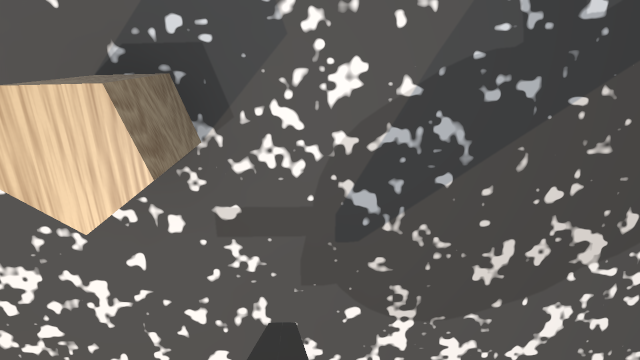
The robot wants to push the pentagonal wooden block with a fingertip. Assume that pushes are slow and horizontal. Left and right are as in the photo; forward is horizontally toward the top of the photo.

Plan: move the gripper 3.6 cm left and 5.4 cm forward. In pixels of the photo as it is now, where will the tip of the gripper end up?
[139, 165]

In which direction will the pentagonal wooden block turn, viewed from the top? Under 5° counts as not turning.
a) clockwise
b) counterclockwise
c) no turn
b
